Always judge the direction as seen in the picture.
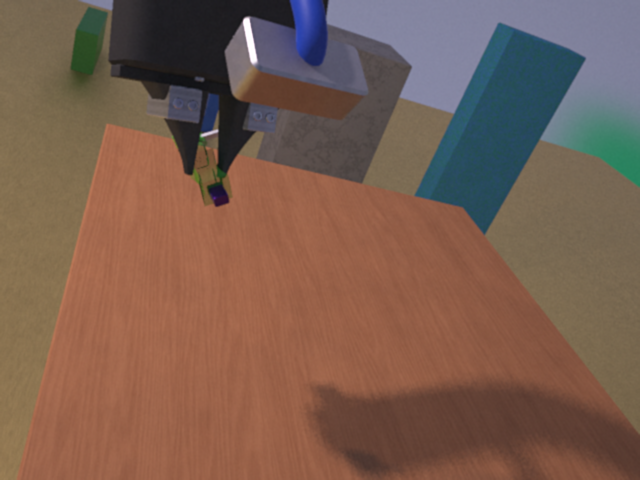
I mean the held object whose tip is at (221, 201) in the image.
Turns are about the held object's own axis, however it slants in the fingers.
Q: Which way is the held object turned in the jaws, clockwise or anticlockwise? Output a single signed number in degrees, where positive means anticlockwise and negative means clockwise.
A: 27
